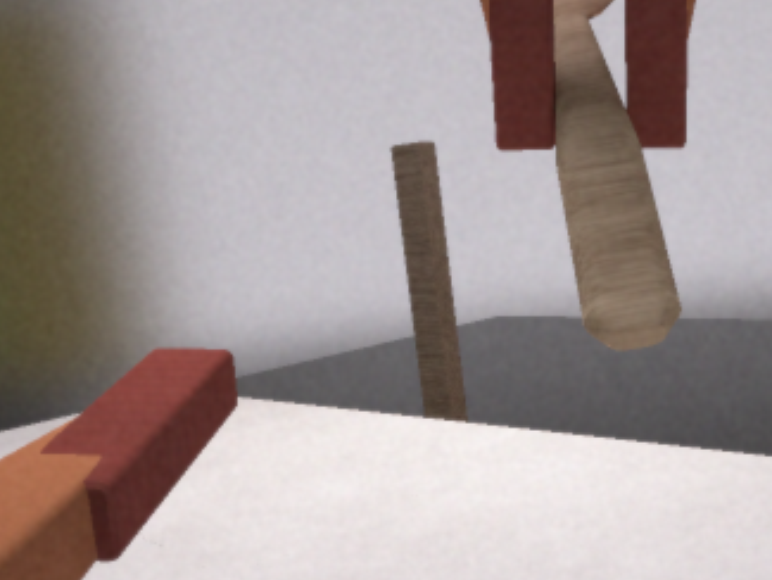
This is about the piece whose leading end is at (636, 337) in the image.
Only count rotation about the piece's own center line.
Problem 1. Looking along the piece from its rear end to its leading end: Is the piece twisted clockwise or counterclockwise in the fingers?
Clockwise

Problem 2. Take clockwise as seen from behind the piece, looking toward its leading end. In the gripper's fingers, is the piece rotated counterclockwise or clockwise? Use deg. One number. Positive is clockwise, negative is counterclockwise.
4

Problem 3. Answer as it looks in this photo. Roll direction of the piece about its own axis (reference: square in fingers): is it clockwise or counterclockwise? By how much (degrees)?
4 degrees counterclockwise

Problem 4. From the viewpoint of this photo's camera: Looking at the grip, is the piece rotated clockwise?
No
